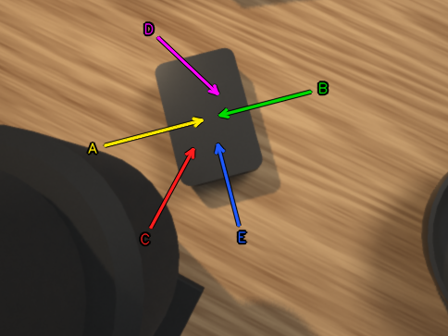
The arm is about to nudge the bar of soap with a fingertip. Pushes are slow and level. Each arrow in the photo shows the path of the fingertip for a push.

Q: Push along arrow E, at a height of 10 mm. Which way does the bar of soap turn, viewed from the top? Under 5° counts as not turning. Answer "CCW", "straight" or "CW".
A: straight

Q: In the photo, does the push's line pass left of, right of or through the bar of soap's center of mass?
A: Through it

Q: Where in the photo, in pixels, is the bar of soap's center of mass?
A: (209, 118)

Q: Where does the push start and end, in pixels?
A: From (238, 225) to (217, 144)
